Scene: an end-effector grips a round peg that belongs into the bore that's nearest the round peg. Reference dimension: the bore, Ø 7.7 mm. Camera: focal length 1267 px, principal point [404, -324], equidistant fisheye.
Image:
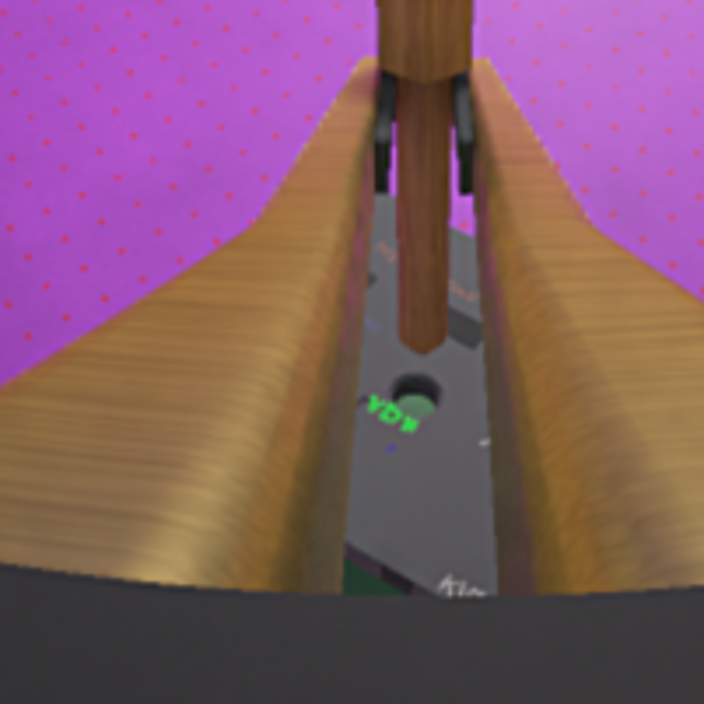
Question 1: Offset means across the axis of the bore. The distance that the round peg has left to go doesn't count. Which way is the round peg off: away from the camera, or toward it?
toward
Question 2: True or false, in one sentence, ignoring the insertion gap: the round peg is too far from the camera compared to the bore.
False, it is not too far from the camera.
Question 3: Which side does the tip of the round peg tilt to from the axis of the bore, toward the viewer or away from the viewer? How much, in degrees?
9° toward
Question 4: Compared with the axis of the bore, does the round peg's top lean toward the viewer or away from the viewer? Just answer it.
away
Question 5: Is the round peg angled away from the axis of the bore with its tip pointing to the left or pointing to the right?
right
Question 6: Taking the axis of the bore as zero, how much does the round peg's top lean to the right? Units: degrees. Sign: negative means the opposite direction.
-2
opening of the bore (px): [415, 395]
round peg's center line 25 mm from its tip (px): [423, 240]
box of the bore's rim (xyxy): [391, 376, 438, 415]
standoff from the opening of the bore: 0.0197 m
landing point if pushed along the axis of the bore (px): [418, 409]
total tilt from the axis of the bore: 10°
